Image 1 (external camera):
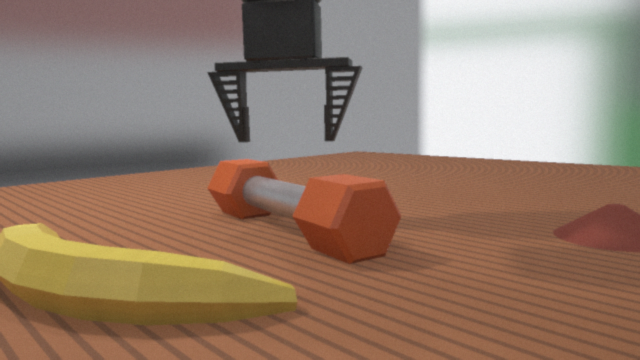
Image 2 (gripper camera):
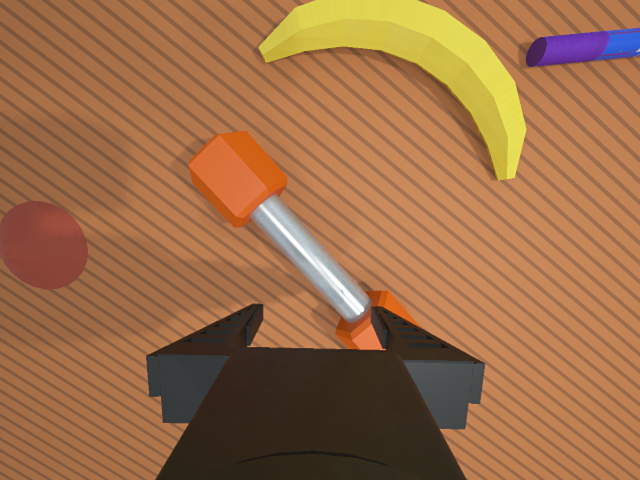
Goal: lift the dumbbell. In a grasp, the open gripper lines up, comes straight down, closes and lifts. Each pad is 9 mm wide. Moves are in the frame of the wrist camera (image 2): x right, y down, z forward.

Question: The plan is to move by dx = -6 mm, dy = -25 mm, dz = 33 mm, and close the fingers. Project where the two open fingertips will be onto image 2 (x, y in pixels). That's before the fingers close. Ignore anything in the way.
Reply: [266, 260] and [351, 262]

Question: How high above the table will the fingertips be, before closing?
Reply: 25 mm

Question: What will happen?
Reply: It slips out of the fingers as they lift.
